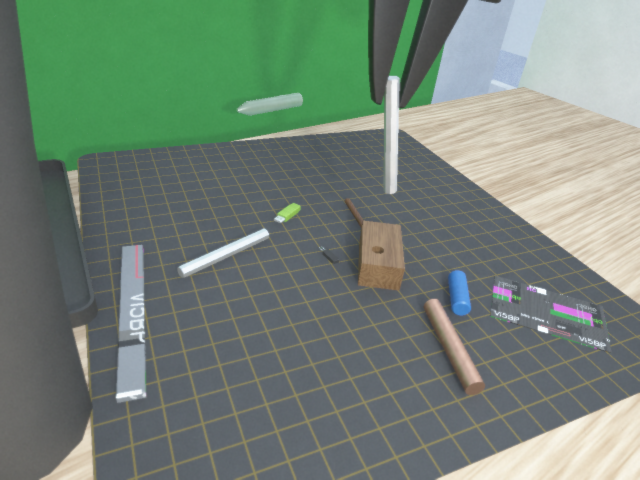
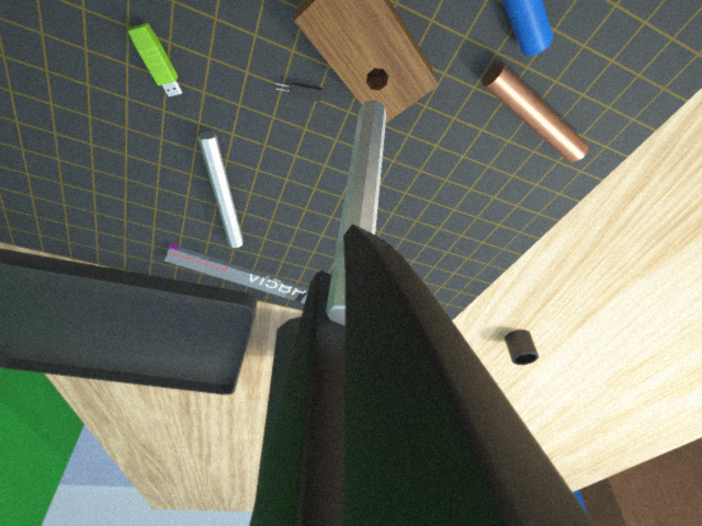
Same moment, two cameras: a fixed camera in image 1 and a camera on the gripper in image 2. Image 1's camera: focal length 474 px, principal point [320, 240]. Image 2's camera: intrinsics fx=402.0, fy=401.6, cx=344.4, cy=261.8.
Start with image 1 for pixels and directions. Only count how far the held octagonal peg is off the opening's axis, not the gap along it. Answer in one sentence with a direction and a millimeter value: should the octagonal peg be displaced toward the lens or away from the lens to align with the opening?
It should be displaced 10.5 mm toward the lens.
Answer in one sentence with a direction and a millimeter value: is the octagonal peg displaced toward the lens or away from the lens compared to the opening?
It is displaced 10.5 mm away from the lens.
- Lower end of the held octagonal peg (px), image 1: [390, 191]
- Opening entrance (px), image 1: [377, 249]
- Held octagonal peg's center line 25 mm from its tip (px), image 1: [390, 161]
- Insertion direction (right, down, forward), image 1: [-0.09, 0.82, 0.57]
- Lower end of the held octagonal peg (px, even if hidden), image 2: [373, 111]
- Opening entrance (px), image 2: [377, 79]
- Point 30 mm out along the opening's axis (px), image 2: [381, 110]
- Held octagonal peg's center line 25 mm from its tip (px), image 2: [367, 155]
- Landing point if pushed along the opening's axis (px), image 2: [366, 58]
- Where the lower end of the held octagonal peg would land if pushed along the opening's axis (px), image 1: [379, 242]
